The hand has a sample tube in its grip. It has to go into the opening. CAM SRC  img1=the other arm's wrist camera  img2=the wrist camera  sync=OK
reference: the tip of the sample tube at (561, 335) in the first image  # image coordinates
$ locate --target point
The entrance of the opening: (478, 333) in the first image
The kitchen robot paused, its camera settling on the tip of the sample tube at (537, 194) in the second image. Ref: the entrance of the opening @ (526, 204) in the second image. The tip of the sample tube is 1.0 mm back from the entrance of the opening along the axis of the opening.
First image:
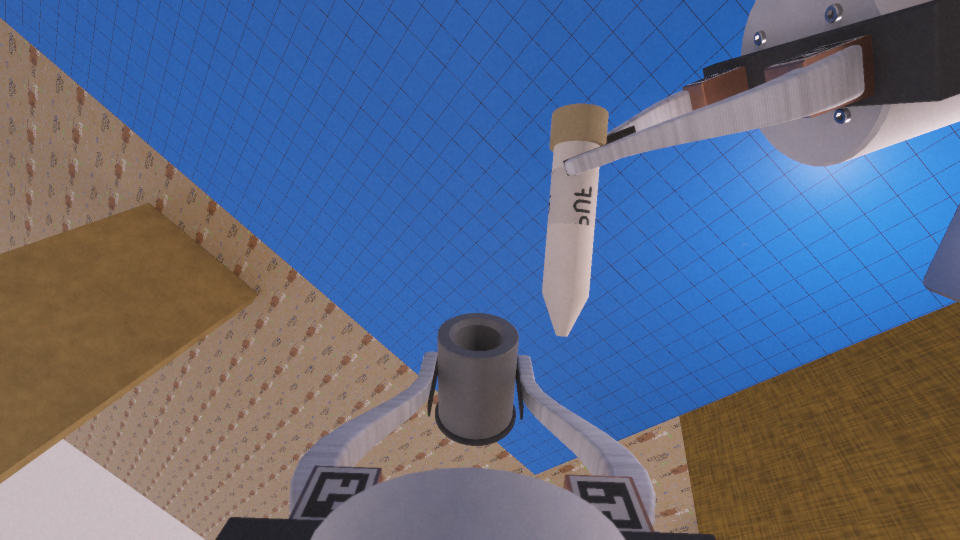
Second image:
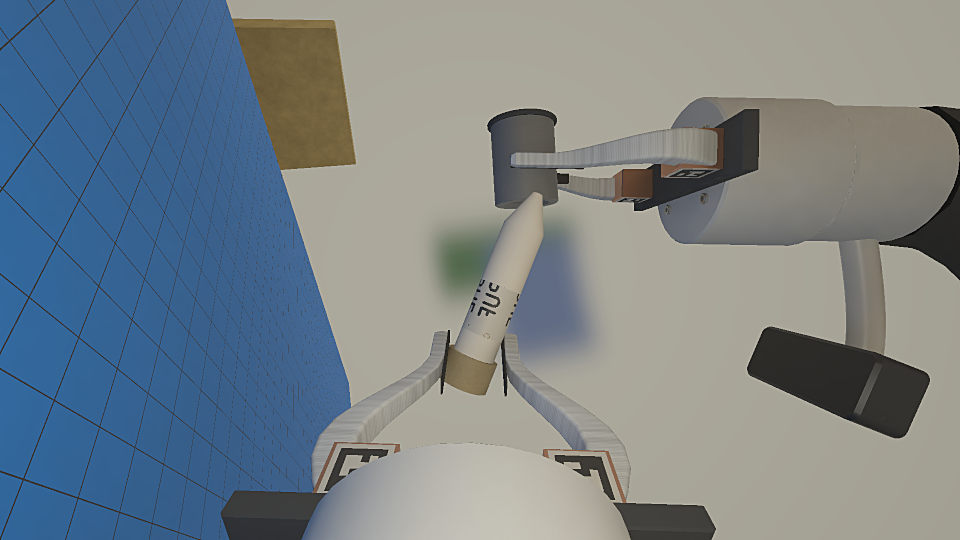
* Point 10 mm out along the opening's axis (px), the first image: (479, 310)
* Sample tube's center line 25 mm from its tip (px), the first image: (567, 268)
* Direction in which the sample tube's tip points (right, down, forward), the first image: [-0.08, 1.00, -0.01]
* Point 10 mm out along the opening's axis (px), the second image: (527, 224)
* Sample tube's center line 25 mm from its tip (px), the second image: (515, 250)
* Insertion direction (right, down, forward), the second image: [-0.06, -1.00, 0.00]
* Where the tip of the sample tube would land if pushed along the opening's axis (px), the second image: (537, 191)
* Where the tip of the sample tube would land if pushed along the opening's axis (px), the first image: (561, 337)
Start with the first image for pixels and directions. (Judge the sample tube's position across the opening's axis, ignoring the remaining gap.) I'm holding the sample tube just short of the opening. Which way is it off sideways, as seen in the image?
Right.
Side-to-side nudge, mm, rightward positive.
-30.9 mm
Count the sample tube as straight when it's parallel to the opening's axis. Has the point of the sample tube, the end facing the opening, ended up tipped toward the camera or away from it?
Toward the camera
